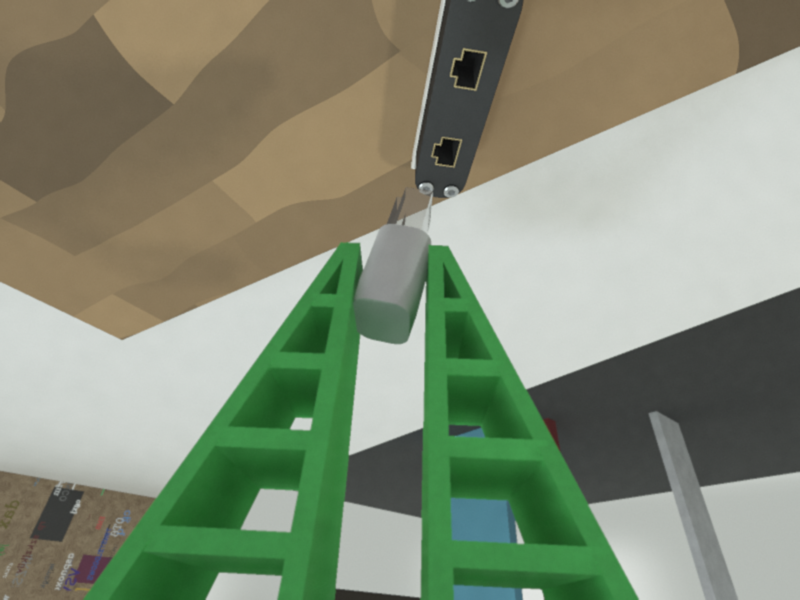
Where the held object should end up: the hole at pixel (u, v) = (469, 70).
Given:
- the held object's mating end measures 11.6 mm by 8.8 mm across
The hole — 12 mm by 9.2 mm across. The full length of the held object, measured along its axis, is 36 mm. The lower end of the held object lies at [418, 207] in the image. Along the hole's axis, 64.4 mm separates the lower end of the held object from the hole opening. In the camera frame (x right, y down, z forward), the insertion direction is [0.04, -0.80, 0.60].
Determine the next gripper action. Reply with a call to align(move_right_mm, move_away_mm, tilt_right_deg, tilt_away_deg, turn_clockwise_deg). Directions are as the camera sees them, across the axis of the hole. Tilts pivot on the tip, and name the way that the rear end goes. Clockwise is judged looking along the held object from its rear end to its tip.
align(15.9, -0.8, 11, 3, 8)
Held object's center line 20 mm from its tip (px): [399, 264]
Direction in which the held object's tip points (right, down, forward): [0.23, -0.76, 0.60]
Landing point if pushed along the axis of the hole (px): [422, 77]
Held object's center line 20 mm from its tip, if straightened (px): [416, 268]
